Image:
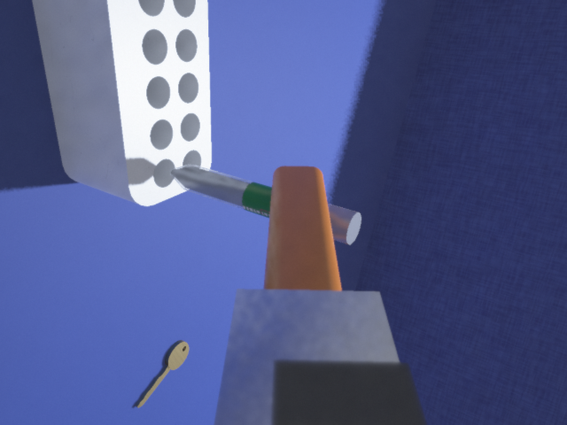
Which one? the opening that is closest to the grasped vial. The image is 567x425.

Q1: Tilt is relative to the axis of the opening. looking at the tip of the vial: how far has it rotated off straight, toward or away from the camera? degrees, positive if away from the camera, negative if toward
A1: +1.6°
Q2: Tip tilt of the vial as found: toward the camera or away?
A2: As found, the tip is tilted 1.6° away from the camera.
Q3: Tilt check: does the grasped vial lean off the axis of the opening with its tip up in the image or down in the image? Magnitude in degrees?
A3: Up, 0.5 deg
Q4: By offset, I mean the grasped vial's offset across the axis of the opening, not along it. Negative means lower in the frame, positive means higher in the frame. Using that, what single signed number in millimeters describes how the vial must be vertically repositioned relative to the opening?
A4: -1.6 mm
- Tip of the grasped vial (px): [171, 171]
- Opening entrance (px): [164, 173]
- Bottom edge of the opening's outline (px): [160, 187]
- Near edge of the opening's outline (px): [154, 170]
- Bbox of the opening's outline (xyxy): [153, 158, 175, 187]
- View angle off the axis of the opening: 46.2 deg
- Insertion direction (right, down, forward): [-0.85, -0.26, 0.46]
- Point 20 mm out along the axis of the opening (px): [197, 183]
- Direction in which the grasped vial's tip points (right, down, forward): [-0.83, -0.27, 0.48]
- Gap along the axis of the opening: 5.0 mm
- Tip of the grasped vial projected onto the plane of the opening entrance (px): [164, 169]
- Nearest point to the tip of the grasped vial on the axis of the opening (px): [172, 175]
